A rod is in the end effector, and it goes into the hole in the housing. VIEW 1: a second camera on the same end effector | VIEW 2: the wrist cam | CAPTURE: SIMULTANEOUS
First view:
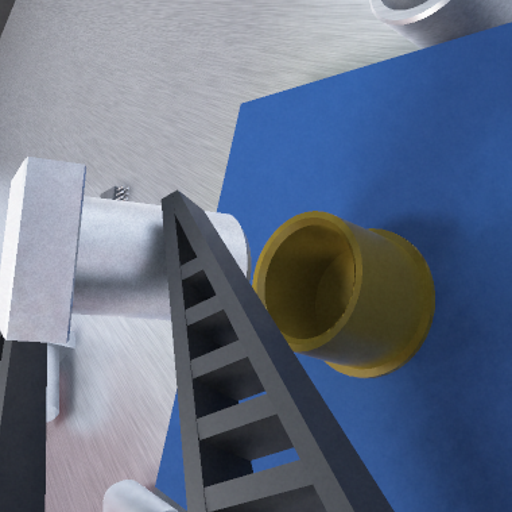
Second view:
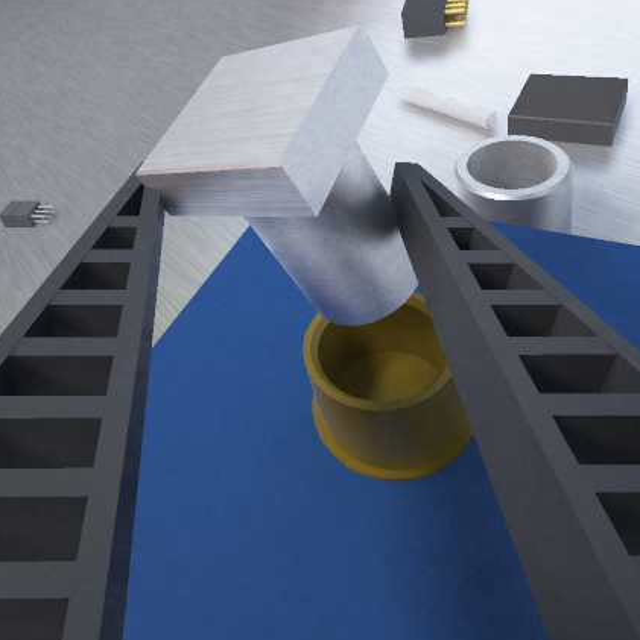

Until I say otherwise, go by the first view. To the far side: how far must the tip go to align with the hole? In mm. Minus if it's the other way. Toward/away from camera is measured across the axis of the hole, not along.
+3.8
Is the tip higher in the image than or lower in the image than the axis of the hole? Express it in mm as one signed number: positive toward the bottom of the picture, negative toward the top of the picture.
+3.4
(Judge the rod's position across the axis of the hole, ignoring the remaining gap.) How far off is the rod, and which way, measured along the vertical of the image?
3.4 mm toward the bottom
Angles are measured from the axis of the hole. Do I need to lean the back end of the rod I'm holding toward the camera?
Yes.
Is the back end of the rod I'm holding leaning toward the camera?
No.
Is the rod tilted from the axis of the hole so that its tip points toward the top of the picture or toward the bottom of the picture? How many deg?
up, 12 deg
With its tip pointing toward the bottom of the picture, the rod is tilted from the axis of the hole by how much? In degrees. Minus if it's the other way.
-12
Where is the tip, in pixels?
(229, 269)
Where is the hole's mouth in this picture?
(301, 278)
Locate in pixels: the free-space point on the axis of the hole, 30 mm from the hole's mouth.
(207, 245)
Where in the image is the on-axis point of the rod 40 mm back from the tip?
(53, 251)
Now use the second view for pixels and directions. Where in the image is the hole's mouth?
(378, 342)
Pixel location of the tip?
(368, 280)
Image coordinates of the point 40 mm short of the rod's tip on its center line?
(272, 140)
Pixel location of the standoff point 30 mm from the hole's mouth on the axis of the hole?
(358, 246)
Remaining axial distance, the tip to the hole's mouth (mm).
25.1 mm
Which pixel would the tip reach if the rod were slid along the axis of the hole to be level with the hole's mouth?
(385, 359)
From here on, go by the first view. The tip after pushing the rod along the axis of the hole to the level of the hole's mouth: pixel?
(308, 295)
